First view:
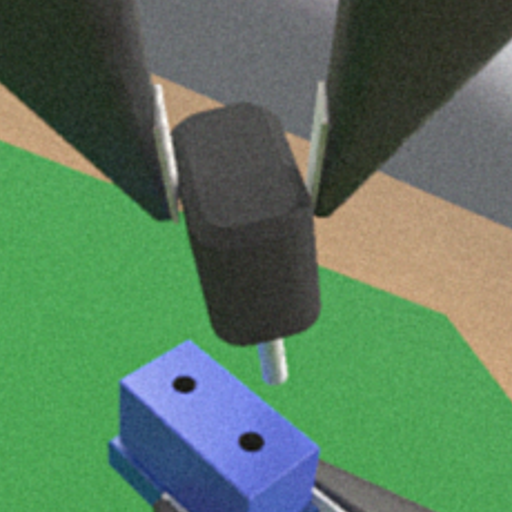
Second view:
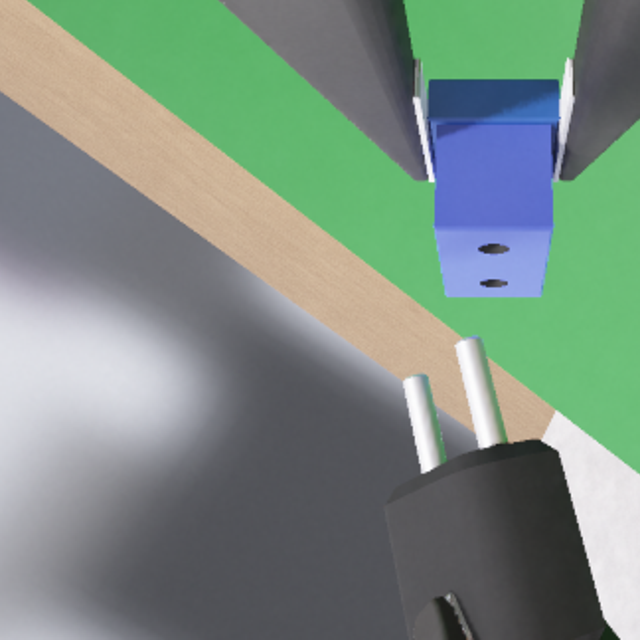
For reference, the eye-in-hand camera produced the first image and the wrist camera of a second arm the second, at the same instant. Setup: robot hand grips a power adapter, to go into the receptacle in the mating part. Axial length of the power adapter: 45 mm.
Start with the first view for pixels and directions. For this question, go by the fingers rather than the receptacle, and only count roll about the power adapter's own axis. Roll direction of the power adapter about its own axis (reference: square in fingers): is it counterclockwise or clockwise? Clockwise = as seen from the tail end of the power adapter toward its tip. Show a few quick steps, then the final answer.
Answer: Across its tip, its midline runs from [251, 338] to [273, 333]
Square in the fingers, that would run from [251, 336] to [273, 334]
So it's rolled about 12° counterclockwise
Answer: counterclockwise

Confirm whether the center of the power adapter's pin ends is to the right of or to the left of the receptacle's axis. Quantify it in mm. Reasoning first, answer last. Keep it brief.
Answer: Tip at [262, 335], receptacle at [216, 412]
Gap along the axis ≈ 16.1 mm
Pushed straight in, it lands at [255, 396]
Its miss has a component of 37.2 px right
Scale that way ≈ 5.15 px/mm
Offset = 37.2 / 5.15 = 7.2 mm
Answer: right, 7.2 mm

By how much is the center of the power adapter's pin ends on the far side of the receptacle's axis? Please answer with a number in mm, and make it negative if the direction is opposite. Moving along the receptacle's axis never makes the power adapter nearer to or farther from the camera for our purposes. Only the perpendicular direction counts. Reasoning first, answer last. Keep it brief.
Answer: The first view: tip at [262, 335], receptacle at [216, 412]
The second view: tip at [440, 359], receptacle at [493, 267]
Let g be the gap along the axis, d the offset away from the first view's camera, and s the offset to the right in the first view
s ≈ 7.2 mm
In the first view it looks 14.6 mm out along the axis: 0.68 g + 0.74 d - 0.02 s = 14.6
In the second view it looks 14.8 mm out along the axis: 0.95 g + 0.21 d - 0.23 s = 14.8
Solving: g = 16.2 mm, d = 5.0 mm
Answer: +5.0

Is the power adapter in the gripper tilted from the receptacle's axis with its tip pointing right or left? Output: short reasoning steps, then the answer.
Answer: Tip at [262, 335]
30 mm back along its center line: [245, 227]
If it were straight, that would be at [277, 206]
The difference has a component of 29.2 px left
At about 5.94 px/mm, that's 29.2 / 5.94 = 4.9 mm
Its tail end leans asin(4.9 / 30) = 9° that way, so its tip points right
Answer: right

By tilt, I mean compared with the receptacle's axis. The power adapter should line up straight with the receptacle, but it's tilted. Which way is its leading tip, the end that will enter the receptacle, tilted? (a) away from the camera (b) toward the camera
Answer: a

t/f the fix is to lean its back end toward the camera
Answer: false

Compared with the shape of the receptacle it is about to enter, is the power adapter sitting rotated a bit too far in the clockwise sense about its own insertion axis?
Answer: Yes
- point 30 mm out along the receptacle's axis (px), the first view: [226, 293]
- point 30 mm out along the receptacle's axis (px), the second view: [493, 449]
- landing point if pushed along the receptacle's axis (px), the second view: [442, 263]
